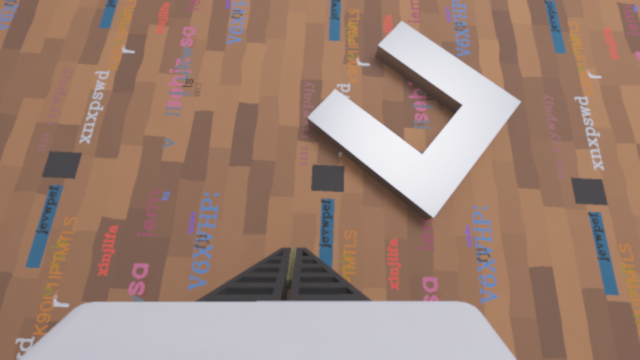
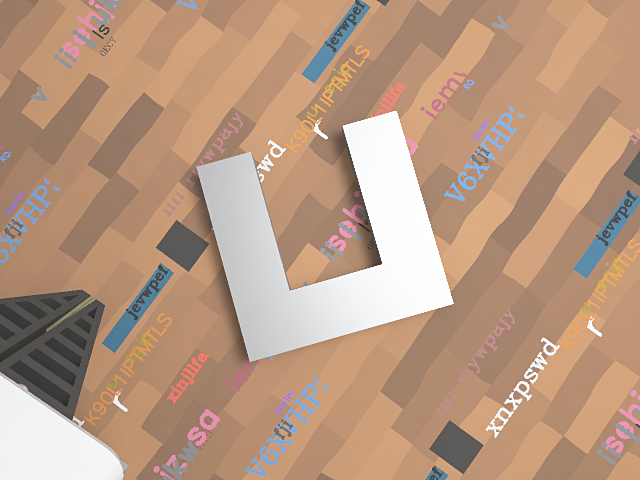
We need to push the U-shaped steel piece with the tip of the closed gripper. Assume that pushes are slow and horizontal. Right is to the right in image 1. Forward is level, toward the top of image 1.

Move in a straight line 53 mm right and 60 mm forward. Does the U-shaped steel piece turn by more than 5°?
No

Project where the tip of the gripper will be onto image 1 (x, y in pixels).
(385, 148)

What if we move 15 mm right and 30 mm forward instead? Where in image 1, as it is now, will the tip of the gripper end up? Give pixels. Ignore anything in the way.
(321, 197)
